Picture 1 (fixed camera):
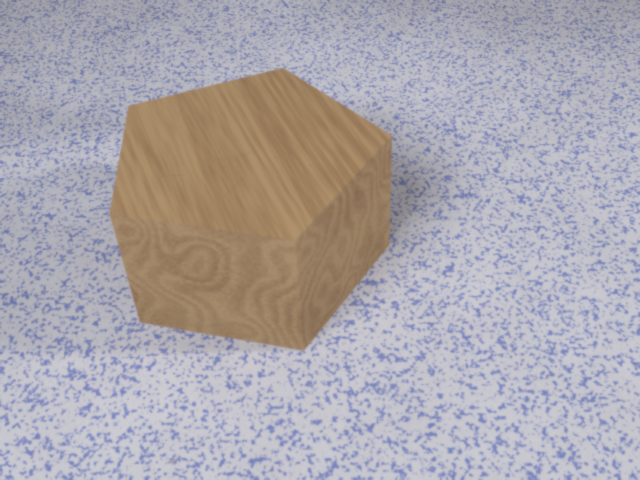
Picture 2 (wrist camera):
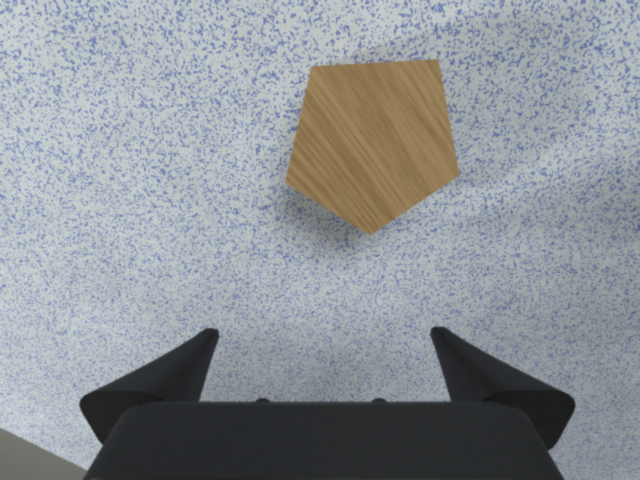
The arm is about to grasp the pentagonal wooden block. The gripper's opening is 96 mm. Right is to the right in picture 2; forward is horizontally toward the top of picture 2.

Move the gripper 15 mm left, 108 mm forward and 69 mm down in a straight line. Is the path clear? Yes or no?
No
